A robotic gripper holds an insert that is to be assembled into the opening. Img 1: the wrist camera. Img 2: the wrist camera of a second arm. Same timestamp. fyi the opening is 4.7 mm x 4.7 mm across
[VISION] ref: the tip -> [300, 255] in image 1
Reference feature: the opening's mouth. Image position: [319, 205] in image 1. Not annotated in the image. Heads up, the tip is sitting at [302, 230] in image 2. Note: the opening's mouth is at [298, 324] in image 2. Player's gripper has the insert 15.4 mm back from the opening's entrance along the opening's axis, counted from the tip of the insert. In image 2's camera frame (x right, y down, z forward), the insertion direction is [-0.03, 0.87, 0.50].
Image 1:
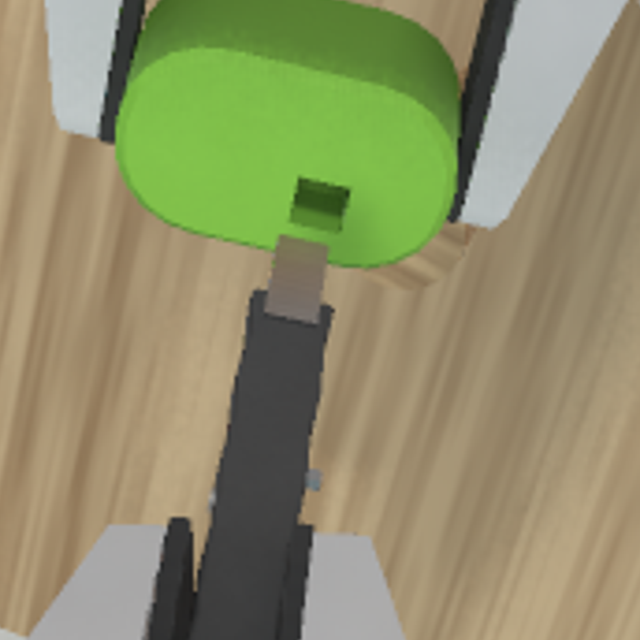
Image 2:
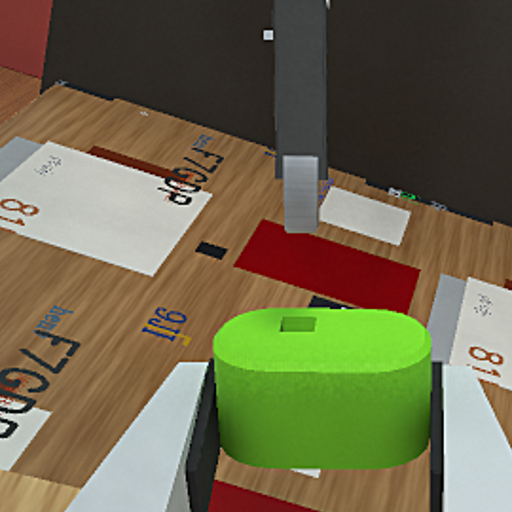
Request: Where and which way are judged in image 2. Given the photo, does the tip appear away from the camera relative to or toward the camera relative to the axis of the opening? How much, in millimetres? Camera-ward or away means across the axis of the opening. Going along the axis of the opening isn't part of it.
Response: 4 mm toward
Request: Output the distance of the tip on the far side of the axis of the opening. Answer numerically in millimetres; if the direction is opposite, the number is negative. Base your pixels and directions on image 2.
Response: -4
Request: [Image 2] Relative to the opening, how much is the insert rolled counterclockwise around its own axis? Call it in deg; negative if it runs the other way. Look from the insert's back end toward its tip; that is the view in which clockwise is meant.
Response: +1
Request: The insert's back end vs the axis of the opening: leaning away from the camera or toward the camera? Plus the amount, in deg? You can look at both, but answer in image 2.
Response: 12 degrees away
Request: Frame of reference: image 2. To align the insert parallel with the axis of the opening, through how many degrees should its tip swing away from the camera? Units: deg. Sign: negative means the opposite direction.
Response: +12
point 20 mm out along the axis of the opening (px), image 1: [304, 324]
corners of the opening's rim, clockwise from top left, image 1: [298, 176], [351, 188], [340, 234], [287, 222]
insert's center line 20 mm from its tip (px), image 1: [270, 427]
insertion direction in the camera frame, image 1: [-0.02, -0.61, 0.79]
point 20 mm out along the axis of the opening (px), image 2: [292, 187]
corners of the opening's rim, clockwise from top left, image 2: [283, 316], [316, 317], [314, 332], [279, 331]
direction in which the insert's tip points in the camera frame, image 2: [-0.03, 0.95, 0.31]
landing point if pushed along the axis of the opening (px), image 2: [306, 336]
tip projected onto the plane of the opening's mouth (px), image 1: [312, 166]
